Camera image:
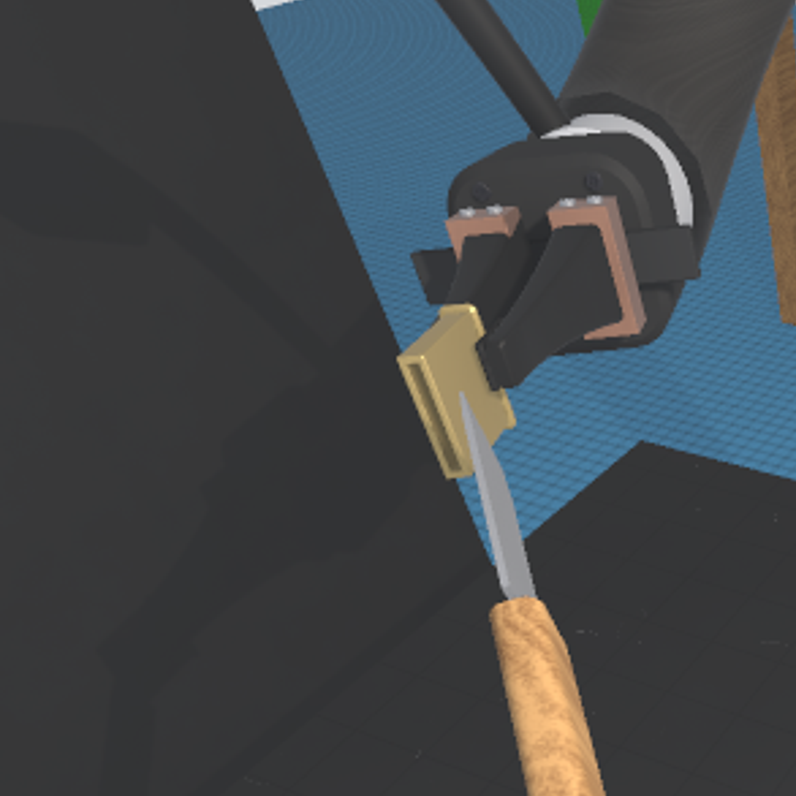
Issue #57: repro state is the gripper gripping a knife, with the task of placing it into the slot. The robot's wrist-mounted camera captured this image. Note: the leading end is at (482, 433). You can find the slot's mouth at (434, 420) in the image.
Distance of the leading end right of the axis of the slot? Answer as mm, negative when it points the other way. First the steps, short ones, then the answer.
Leading end at (482, 433), slot at (434, 420)
Gap along the axis ≈ 8.9 mm
Pushed straight in, it lands at (493, 418)
Its miss has a component of 58.4 px right
Scale that way ≈ 4.81 px/mm
Offset = 58.4 / 4.81 = 12.1 mm
Answer: +12.1
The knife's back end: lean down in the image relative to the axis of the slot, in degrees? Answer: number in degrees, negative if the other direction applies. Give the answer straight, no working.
+20
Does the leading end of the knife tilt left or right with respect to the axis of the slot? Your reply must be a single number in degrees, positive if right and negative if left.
-17
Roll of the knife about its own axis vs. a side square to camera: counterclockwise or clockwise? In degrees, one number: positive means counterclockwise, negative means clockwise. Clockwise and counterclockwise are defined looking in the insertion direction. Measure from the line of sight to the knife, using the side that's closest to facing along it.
+11
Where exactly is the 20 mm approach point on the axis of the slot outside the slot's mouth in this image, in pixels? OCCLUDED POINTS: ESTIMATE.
(403, 455)
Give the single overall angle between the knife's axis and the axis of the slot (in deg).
27°
